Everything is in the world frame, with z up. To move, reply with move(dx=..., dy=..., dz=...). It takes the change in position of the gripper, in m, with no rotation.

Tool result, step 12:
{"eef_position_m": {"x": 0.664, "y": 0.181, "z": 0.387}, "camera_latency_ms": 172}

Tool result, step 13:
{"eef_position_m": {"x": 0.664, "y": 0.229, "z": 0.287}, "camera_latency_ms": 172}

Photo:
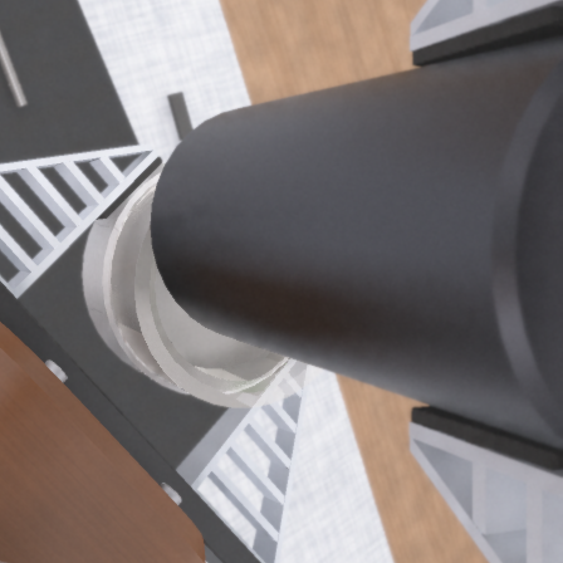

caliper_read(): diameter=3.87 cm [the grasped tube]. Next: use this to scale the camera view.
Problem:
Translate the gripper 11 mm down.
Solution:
move(dx=0.000, dy=0.000, dz=-0.011)
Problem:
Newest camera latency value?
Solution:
172 ms
